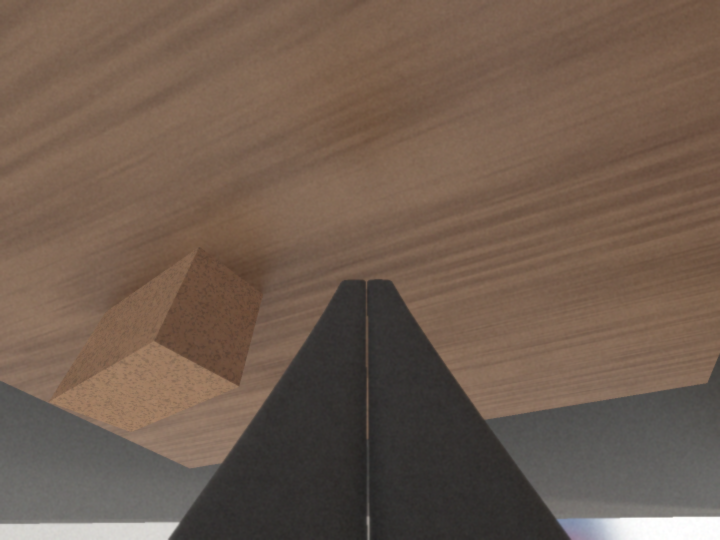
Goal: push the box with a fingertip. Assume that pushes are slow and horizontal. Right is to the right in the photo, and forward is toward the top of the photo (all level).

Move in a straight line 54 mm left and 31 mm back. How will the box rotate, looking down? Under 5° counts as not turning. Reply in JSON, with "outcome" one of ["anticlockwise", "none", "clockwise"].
{"outcome": "none"}

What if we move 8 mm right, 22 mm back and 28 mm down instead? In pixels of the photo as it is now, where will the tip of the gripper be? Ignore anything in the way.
[387, 273]

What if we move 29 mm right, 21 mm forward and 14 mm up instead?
[525, 268]

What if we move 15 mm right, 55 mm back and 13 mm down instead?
[405, 362]

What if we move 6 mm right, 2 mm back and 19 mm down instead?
[387, 245]

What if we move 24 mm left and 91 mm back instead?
[306, 434]

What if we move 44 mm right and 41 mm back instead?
[500, 373]

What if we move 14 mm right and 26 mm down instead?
[413, 225]
